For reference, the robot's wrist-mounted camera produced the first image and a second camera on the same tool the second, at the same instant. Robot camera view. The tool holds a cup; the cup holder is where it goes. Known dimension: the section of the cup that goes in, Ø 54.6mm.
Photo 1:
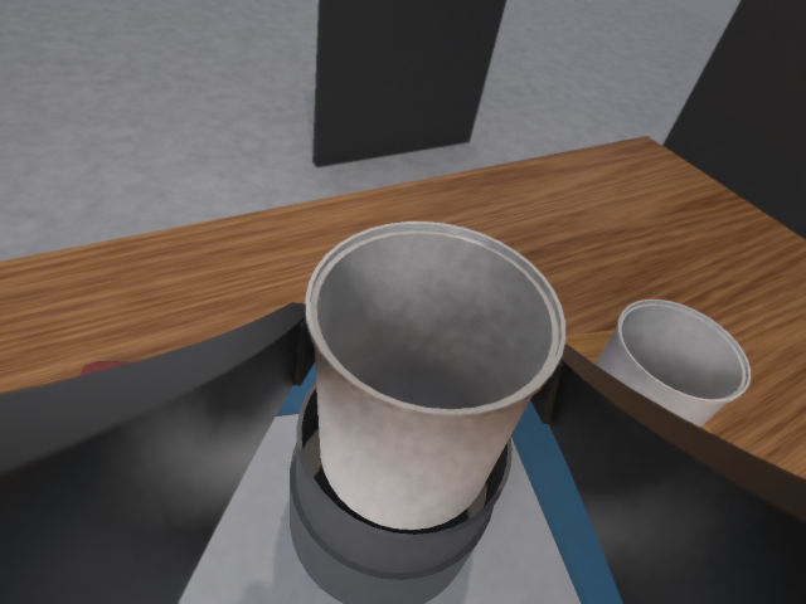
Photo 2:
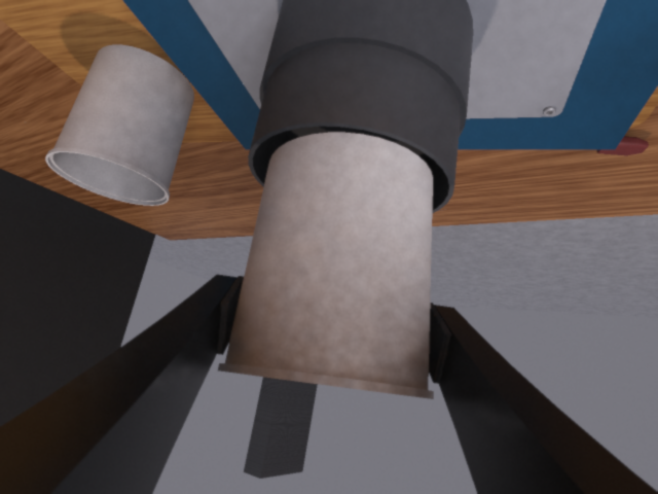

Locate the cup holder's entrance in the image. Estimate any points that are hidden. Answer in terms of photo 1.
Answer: (406, 429)
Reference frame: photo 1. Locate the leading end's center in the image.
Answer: (405, 443)
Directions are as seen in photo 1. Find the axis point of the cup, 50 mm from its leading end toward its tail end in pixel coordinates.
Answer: (427, 345)
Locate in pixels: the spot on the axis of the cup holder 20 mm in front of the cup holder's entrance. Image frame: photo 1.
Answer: (416, 394)
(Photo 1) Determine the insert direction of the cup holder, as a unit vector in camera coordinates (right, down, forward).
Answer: [-0.15, 0.70, 0.70]
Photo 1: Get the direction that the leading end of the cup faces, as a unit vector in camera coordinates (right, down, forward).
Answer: [-0.11, 0.69, 0.72]
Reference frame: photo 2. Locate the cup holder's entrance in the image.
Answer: (348, 184)
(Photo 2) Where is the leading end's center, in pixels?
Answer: (349, 180)
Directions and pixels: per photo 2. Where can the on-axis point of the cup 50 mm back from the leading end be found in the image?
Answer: (331, 329)
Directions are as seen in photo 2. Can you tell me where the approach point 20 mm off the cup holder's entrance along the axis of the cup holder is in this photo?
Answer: (339, 237)
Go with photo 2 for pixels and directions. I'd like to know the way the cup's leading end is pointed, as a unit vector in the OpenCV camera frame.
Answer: [0.12, -0.94, 0.32]
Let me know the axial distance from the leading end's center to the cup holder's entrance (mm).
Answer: 1.5 mm
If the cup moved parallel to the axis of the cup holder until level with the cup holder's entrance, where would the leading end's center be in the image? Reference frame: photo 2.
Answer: (350, 176)
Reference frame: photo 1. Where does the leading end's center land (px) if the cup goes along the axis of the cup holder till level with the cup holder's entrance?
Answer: (405, 445)
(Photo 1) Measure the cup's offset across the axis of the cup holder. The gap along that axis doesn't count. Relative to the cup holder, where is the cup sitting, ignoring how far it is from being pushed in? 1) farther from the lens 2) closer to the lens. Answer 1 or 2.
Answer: 2
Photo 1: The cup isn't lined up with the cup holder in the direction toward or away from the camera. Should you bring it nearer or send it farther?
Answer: Farther
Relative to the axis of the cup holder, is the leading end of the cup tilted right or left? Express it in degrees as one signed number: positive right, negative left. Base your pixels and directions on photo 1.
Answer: 2
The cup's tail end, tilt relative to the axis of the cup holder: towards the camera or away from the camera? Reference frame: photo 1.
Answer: towards
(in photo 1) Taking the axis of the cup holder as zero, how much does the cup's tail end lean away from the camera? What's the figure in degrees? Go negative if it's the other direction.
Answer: -2
